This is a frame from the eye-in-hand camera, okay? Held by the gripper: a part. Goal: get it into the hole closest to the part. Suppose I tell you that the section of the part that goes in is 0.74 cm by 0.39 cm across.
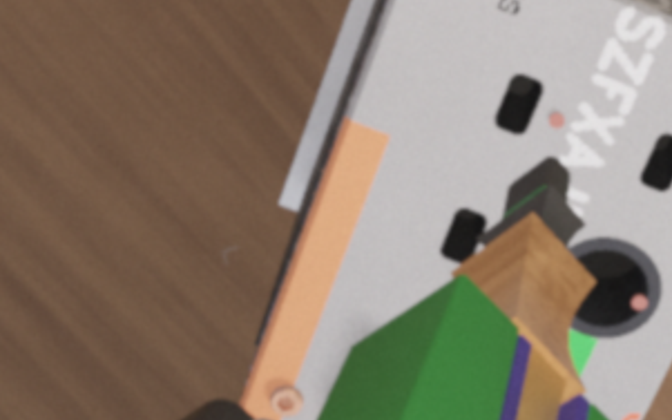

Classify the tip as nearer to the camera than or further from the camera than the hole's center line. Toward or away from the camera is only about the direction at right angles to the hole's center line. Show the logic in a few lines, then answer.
Tip at (539, 181), hole at (519, 104)
Gap along the axis ≈ 16.4 mm
Pushed straight in, it lands at (542, 126)
Its miss has a component of 20.0 px further from the camera
Scale that way ≈ 7.58 px/mm
Offset = 20.0 / 7.58 = 2.6 mm
=> further

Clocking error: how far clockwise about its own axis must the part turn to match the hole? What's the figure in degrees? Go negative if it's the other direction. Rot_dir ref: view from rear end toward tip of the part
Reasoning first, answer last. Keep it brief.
Across its tip, its midline runs from (528, 169) to (550, 194)
Matched to the hole, that would run from (523, 175) to (555, 188)
So it's rolled about 28° clockwise
=> -28

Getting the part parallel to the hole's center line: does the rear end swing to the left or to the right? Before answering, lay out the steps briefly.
Tip at (539, 181)
30 mm back along its center line: (519, 301)
If it were straight, that would be at (533, 305)
The difference has a component of 13.9 px to the left
At about 10.01 px/mm, that's 13.9 / 10.01 = 1.4 mm
Its rear end leans asin(1.4 / 30) = 3° that way, so its tip points to the right
=> right
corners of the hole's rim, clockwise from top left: (513, 69), (547, 83), (523, 138), (490, 125)
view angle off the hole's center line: 22 degrees
